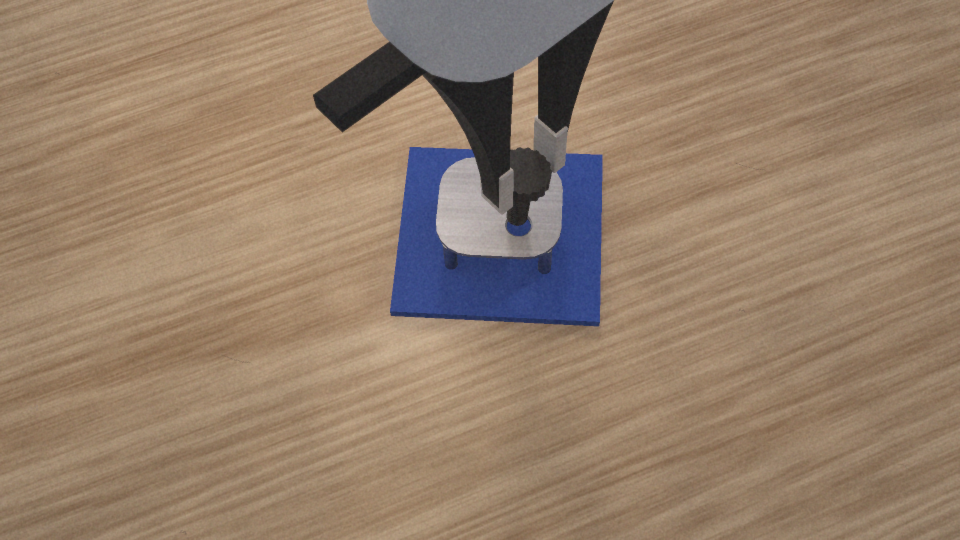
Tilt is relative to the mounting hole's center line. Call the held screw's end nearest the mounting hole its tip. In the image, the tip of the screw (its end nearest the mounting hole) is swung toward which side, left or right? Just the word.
left
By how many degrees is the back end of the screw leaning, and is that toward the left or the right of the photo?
4°, toward the right.
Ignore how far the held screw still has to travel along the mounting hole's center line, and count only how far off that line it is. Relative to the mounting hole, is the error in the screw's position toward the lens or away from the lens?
Away from the lens
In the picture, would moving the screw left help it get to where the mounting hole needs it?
No
